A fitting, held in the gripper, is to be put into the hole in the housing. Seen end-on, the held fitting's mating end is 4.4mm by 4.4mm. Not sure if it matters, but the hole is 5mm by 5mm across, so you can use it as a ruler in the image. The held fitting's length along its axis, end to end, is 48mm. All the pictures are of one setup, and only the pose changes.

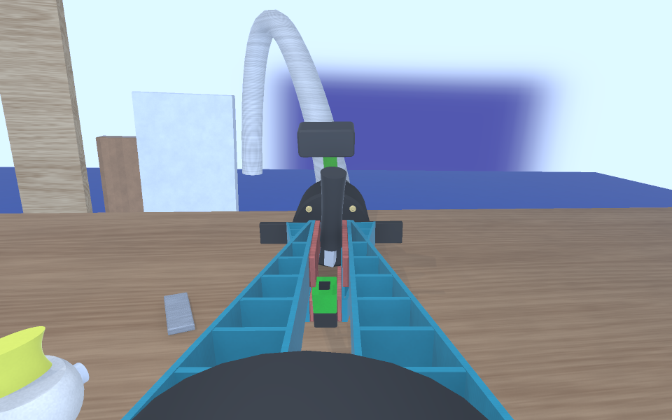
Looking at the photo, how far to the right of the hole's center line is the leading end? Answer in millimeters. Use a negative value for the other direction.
2.9

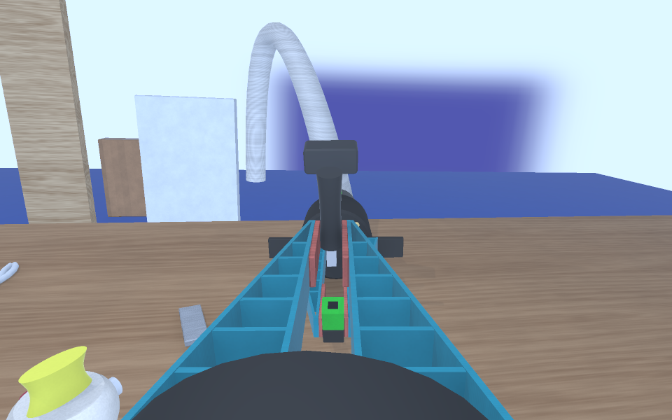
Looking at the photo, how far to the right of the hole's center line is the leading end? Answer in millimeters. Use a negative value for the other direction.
0.0

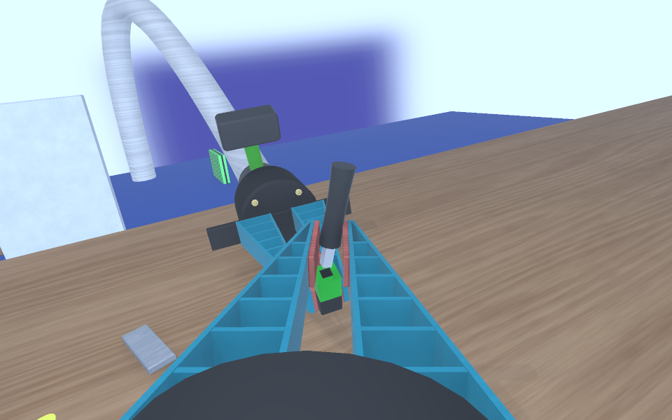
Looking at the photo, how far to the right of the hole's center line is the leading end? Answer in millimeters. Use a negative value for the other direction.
0.0

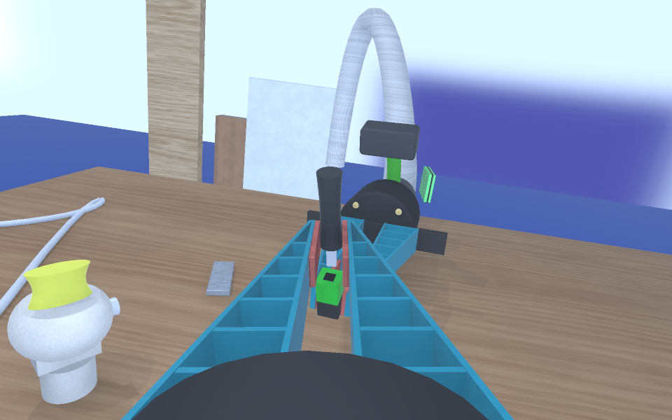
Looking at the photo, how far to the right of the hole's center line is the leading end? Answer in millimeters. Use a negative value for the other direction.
1.2

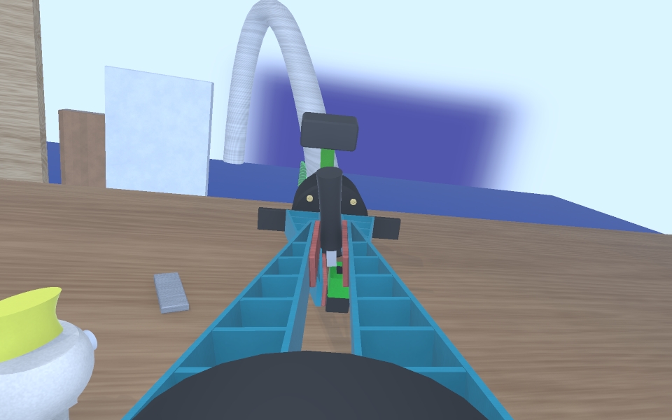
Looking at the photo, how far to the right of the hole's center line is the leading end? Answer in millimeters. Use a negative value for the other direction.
-5.2

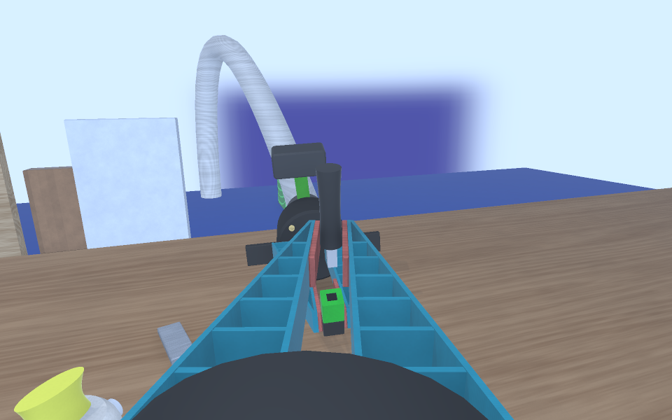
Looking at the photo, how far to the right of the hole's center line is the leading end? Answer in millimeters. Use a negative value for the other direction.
0.6

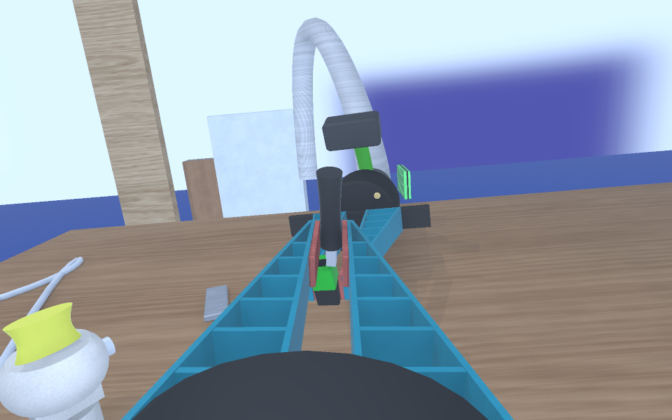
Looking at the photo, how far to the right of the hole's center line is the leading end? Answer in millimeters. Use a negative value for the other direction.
4.8

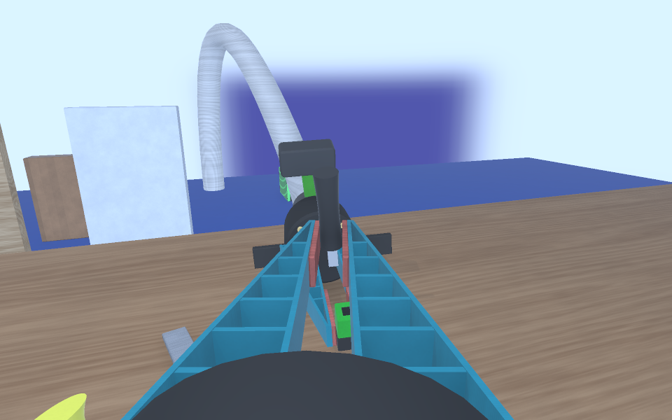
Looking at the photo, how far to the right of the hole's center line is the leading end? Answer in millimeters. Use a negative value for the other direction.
-6.5
